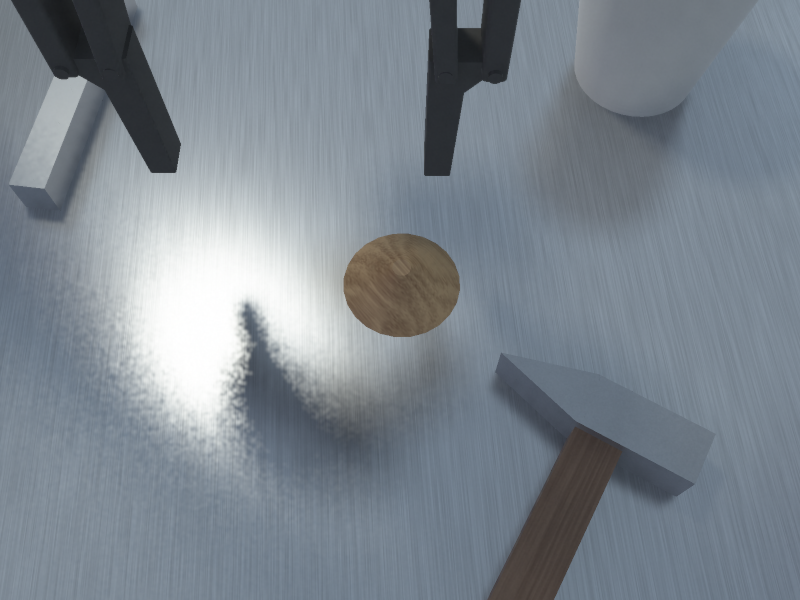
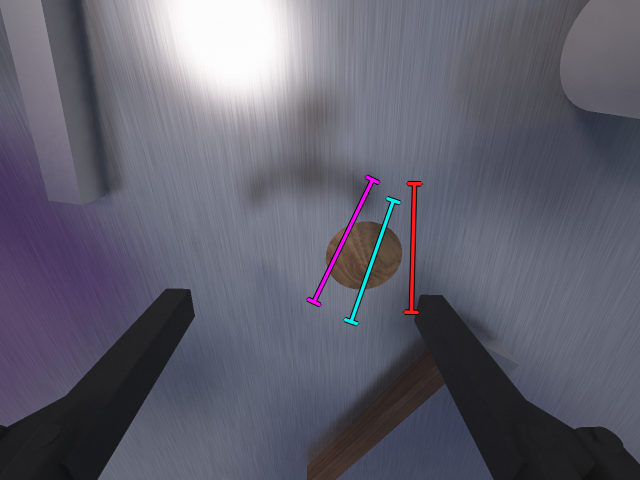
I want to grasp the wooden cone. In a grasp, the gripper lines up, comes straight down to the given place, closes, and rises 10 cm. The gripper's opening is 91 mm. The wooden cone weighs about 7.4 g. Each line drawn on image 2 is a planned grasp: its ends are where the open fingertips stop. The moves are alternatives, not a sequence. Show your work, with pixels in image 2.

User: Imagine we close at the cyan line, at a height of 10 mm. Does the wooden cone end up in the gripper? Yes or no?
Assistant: Open fingertips: [351, 321] and [393, 200]
Way in: clear.
The fingers overlap it by 5 mm from their tips.
They meet a corner or a slope.
That's too steep for friction to hold.
Answer: No

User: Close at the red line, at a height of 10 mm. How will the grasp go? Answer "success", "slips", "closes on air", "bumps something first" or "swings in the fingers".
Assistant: Open fingertips: [414, 183] and [411, 312]
Way in: a finger hits the hammer at [421, 328].
Answer: bumps something first
